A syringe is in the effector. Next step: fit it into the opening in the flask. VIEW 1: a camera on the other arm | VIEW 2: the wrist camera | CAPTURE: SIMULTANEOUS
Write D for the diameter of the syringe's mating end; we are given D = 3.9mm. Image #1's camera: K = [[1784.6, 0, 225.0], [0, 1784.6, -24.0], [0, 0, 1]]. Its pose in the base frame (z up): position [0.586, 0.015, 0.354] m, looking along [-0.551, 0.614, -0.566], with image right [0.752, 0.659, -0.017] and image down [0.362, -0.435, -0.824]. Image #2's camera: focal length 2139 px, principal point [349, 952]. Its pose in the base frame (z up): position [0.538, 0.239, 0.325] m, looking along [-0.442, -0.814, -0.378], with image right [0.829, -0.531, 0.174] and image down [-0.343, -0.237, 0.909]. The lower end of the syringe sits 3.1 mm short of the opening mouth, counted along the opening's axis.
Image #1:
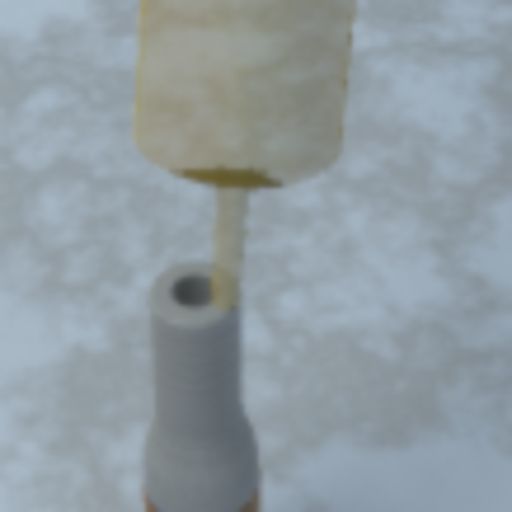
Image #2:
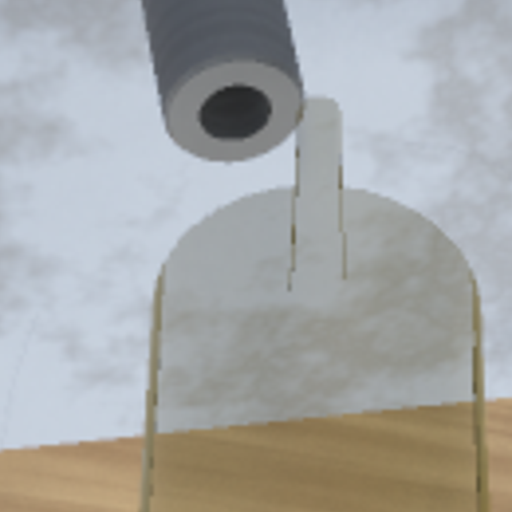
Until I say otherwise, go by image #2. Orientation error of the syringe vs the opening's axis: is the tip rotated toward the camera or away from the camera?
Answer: away
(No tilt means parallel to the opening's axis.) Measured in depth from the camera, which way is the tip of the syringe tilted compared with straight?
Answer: Away from the camera
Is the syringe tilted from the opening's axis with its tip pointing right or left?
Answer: right
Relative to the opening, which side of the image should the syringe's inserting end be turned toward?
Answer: Left
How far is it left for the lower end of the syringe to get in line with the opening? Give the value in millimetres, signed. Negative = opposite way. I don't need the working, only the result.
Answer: 6
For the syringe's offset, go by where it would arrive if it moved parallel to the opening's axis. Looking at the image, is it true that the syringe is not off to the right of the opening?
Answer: No
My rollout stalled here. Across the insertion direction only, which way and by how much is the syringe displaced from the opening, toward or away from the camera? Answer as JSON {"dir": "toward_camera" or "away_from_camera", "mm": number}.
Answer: {"dir": "toward_camera", "mm": 1}
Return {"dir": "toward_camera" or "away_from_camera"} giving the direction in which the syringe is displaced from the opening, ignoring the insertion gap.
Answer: {"dir": "toward_camera"}
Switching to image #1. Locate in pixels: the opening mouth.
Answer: [194, 291]
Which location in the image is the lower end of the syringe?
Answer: [224, 303]
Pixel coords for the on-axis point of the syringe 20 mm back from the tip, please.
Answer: [236, 149]
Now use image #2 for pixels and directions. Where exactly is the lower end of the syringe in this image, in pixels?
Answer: [319, 113]
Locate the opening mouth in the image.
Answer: [235, 113]
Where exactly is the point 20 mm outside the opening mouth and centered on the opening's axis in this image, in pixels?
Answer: [277, 322]
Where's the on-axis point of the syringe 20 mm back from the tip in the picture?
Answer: [317, 302]
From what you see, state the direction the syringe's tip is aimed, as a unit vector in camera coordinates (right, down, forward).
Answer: [0.00, -0.86, 0.51]
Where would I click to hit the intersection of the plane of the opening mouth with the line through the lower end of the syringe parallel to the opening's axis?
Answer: [312, 82]
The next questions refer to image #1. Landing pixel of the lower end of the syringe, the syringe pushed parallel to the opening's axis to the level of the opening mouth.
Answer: [225, 322]
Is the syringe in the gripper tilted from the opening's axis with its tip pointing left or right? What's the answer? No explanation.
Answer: left
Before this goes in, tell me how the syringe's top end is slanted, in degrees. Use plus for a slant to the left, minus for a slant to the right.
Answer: -5°
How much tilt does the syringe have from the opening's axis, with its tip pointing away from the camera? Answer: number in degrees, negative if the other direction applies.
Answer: -12
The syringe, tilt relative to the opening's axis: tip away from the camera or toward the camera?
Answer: toward
